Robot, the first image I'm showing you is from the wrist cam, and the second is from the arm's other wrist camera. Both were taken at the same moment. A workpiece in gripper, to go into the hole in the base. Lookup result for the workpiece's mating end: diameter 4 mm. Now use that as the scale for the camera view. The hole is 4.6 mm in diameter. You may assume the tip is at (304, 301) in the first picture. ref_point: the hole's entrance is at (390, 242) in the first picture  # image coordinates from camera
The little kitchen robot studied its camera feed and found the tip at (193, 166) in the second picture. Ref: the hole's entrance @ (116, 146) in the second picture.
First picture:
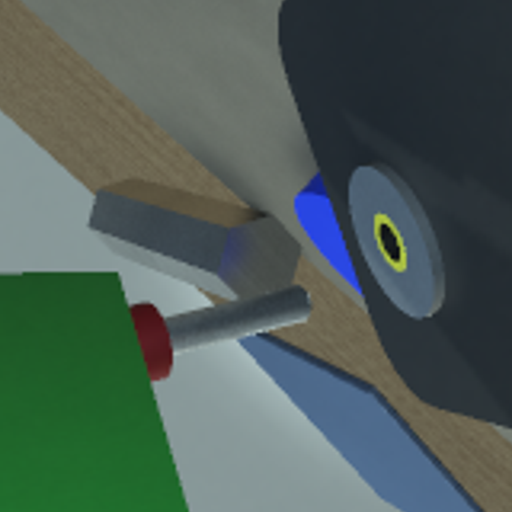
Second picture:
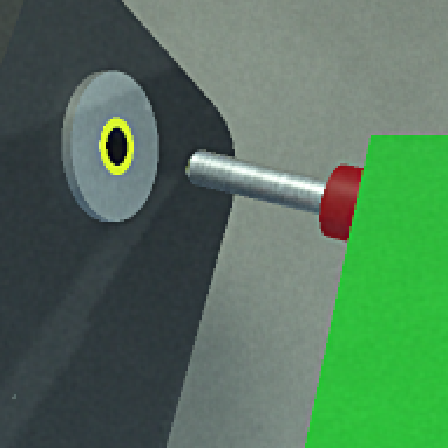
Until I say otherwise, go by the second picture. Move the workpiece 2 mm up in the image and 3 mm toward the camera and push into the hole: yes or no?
No. That move goes the wrong way. Swing the workpiece's tail end 13° up in the image and 3° toward the camera, pivoting on its tip. Shift the workpiece 2 mm up in the image and 3 mm away from the camera. Then guide it straight in.
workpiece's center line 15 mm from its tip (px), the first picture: (179, 333)
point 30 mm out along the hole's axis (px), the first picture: (142, 345)
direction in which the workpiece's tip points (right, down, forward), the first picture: [0.92, -0.23, 0.31]
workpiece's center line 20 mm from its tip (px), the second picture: (352, 204)
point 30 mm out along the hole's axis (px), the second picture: (343, 142)
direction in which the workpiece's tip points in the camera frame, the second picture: [-0.91, -0.22, 0.34]
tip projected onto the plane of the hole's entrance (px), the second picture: (100, 166)
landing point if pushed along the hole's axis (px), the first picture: (409, 257)
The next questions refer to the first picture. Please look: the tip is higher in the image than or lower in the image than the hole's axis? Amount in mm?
lower, 2 mm
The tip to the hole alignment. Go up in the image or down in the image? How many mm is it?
up, 2 mm
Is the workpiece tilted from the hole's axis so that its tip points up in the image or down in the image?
down
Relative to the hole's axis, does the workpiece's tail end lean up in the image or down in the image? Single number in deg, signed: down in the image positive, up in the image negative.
-7
